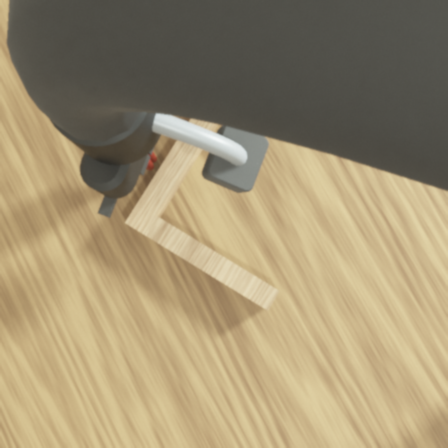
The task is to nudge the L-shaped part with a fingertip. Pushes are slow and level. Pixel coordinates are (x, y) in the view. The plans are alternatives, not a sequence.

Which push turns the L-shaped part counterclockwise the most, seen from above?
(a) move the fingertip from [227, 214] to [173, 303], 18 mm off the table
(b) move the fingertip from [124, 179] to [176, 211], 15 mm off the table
(b)
